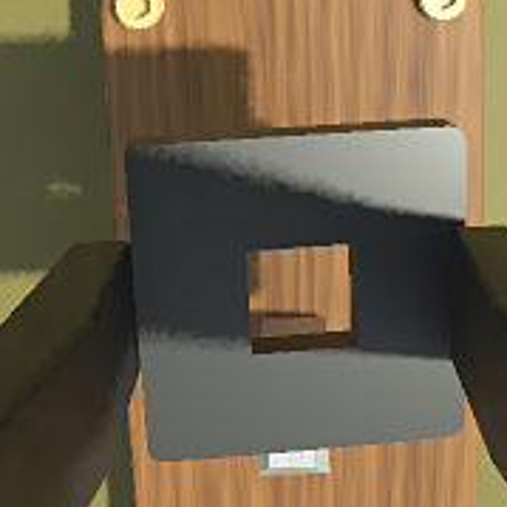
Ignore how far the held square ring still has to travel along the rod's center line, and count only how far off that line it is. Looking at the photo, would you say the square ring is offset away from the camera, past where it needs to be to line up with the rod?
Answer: No
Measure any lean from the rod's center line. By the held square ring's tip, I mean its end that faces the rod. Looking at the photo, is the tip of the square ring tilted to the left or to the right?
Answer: To the left.
